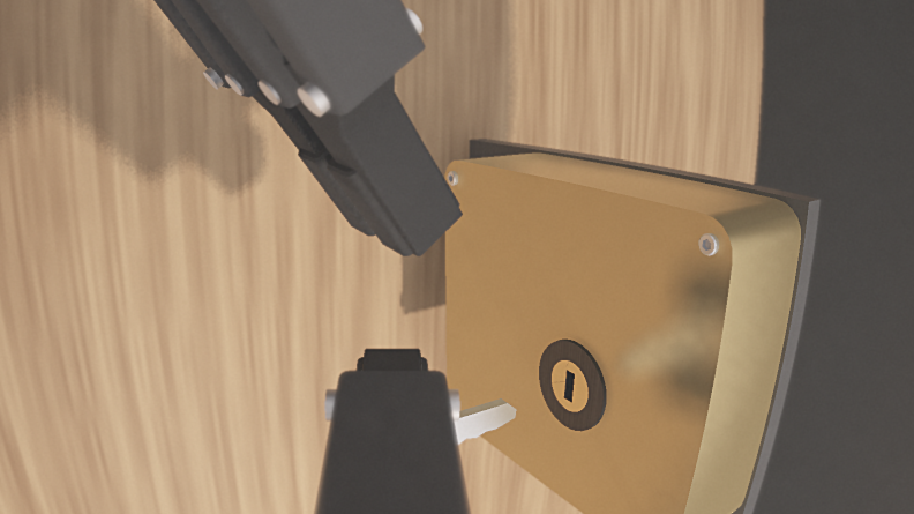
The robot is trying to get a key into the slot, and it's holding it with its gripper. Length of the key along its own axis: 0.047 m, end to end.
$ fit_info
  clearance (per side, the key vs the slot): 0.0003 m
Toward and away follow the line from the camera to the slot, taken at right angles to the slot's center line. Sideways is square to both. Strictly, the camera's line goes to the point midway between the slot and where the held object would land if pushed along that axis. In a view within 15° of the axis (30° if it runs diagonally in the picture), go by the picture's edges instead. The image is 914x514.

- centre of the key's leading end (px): (512, 411)
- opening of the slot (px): (569, 386)
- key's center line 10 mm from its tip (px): (478, 422)
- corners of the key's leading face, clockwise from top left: (509, 404), (516, 409), (515, 417), (508, 412)
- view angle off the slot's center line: 51 degrees
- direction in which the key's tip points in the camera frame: [0.88, -0.15, 0.46]
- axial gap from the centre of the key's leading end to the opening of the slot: 18.1 mm
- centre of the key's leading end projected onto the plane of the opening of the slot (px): (568, 389)
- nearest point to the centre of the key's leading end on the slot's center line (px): (513, 407)

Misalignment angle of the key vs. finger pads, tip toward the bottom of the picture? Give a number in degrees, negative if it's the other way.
1

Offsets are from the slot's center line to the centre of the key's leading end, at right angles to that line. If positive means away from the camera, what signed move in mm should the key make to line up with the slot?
-0.9 mm

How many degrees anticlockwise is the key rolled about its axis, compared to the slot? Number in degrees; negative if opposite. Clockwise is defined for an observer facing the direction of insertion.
-3
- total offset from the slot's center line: 1.2 mm
